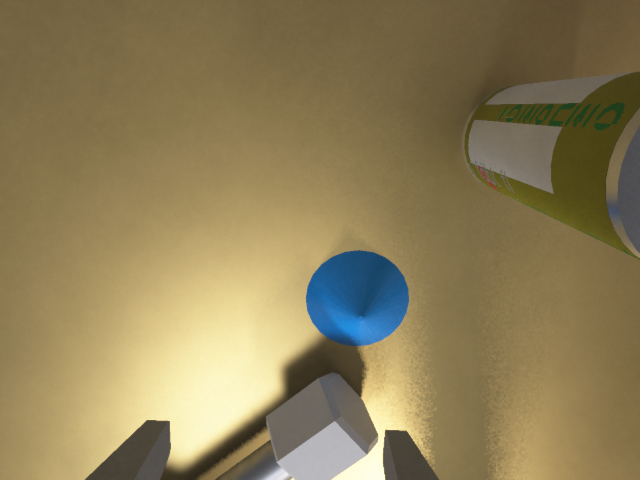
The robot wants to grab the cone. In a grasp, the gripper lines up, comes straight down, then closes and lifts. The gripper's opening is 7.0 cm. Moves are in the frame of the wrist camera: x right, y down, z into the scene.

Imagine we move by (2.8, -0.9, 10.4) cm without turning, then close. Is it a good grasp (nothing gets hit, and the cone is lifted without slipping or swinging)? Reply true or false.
false

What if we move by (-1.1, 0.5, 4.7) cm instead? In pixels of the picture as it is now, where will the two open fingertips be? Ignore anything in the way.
(179, 400) and (343, 407)

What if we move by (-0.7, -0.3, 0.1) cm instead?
(148, 423) and (360, 432)

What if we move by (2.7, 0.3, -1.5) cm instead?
(246, 464) and (481, 474)

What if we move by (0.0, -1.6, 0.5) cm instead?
(174, 382) and (381, 390)
